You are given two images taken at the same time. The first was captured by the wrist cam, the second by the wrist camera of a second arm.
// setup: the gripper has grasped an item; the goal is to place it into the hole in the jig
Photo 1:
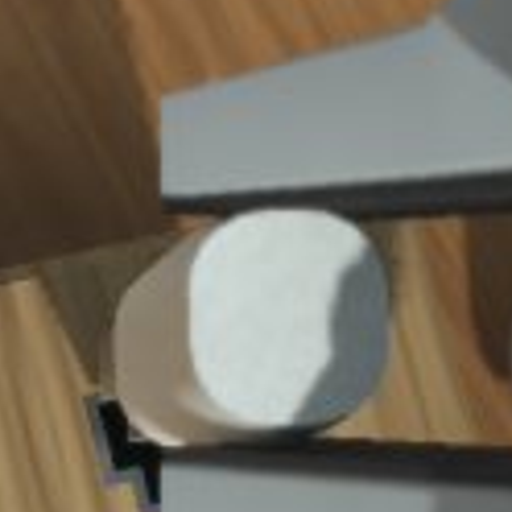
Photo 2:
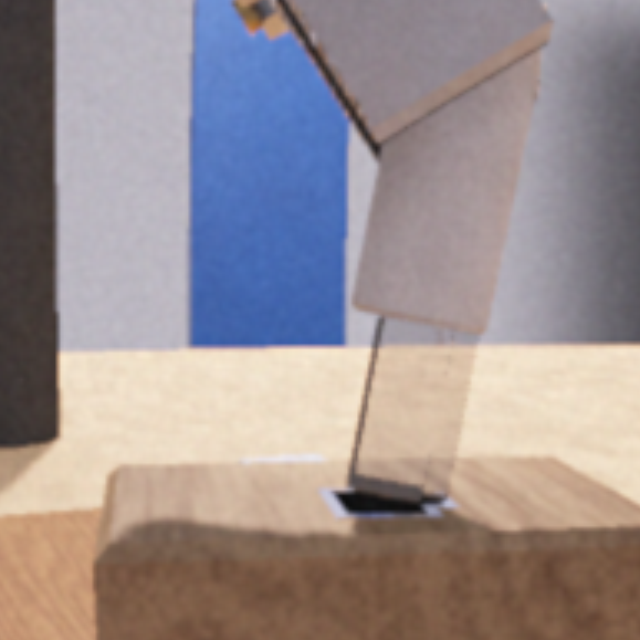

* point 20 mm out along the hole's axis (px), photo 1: [267, 400]
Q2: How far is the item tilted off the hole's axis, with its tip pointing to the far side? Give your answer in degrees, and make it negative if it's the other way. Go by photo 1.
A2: 11
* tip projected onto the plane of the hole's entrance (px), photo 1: [157, 372]
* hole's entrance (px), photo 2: [377, 502]
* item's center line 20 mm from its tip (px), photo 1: [210, 350]
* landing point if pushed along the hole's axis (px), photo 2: [386, 511]
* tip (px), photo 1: [166, 369]
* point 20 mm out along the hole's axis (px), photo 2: [379, 284]
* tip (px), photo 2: [386, 487]
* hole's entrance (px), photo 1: [172, 423]
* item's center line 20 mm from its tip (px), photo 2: [429, 265]
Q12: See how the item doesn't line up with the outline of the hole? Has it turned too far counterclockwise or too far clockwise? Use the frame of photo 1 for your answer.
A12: clockwise
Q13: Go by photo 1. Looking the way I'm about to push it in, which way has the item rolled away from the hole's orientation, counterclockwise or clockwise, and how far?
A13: Clockwise, 13°.
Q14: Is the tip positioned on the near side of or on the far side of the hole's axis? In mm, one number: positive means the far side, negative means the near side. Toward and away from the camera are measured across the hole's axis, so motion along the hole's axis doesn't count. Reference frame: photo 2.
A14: -4.3
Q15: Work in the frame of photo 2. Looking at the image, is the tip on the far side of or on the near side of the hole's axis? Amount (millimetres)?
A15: 4.3 mm to the near side
